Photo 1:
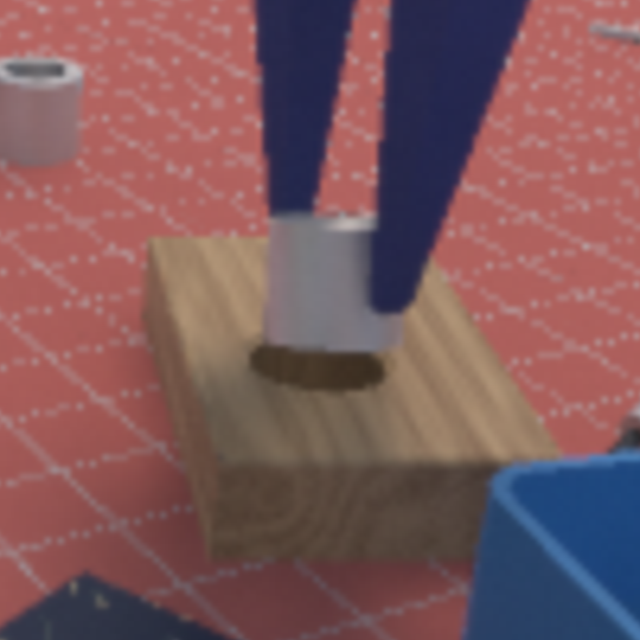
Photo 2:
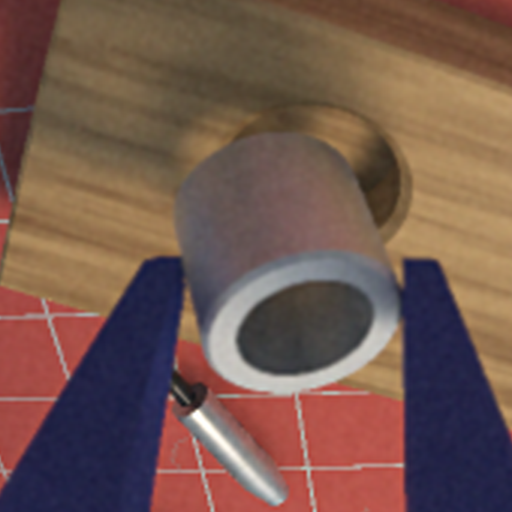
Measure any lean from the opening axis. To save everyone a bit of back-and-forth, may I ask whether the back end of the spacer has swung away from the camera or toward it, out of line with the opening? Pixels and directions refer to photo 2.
Away

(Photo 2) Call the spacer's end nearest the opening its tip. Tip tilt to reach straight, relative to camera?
5° away from the camera.

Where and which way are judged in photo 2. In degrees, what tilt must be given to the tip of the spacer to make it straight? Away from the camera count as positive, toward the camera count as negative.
+5°

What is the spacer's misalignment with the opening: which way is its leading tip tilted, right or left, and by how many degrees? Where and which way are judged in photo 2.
Left, 17 degrees

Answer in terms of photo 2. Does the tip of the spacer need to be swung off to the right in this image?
Yes.

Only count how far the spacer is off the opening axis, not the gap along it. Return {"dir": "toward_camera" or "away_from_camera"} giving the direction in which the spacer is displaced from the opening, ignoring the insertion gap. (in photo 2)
{"dir": "toward_camera"}

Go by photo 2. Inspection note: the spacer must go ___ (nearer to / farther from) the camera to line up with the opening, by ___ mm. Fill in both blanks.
Farther from, 0.8 mm

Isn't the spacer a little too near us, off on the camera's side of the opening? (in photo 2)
Yes

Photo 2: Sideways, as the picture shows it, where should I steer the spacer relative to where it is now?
Further right

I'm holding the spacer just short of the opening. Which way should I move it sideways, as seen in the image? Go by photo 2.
Right.

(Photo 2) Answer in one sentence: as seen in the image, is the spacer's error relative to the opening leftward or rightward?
Its error is leftward.
